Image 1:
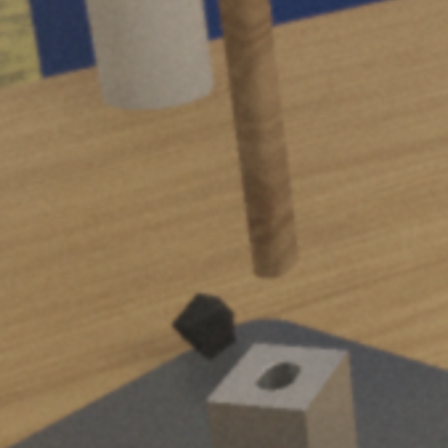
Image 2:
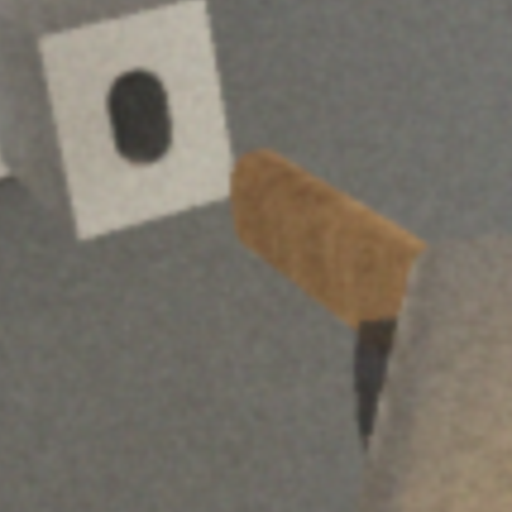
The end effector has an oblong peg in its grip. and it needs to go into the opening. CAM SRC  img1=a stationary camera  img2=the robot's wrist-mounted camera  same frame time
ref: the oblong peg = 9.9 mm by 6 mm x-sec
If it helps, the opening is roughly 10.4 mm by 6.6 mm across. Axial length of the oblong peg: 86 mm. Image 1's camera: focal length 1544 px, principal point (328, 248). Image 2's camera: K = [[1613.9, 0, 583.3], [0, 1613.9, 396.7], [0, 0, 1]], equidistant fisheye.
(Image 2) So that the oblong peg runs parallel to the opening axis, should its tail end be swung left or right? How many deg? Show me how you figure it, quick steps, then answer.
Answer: Tip at (261, 200)
20 mm back along its center line: (348, 259)
If it were straight, that would be at (347, 255)
The difference has a component of 0.3 px right
At about 11.19 px/mm, that's 0.3 / 11.19 = 0.0 mm
Its tail end leans asin(0.0 / 20) = 0° that way
Answer: 0°

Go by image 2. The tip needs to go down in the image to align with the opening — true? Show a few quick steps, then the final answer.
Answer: Tip at (261, 200), opening at (141, 118)
Gap along the axis ≈ 23.0 mm
Pushed straight in, it lands at (184, 151)
Its miss has a component of 39.4 px down in the image
Scale that way ≈ 9.24 px/mm
Offset = 39.4 / 9.24 = 4.3 mm
Answer: No

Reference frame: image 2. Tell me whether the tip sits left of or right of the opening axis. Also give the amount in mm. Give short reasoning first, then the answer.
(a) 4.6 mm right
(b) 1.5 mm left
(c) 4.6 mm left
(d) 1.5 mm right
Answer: Tip at (261, 200), opening at (141, 118)
Gap along the axis ≈ 23.0 mm
Pushed straight in, it lands at (184, 151)
Its miss has a component of 41.5 px right
Scale that way ≈ 9.08 px/mm
Offset = 41.5 / 9.08 = 4.6 mm
Answer: a

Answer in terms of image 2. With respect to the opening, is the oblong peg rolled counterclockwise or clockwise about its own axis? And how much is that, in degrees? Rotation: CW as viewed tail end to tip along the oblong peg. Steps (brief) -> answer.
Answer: Across its tip, its midline runs from (231, 207) to (291, 193)
Matched to the opening, that would run from (232, 208) to (291, 191)
So it's rolled about 2° clockwise
Answer: Clockwise, 2°

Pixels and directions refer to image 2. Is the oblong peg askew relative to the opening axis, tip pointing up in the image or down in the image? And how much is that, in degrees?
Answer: Up, 1°
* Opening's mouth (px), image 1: (278, 375)
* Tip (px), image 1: (276, 265)
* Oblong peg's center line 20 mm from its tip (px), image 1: (262, 151)
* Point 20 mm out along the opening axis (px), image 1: (266, 269)
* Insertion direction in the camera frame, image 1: [0.09, 0.92, 0.38]
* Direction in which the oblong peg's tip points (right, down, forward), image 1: [0.10, 0.91, 0.40]
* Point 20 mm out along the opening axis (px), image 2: (202, 157)
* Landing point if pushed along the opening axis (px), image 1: (290, 390)
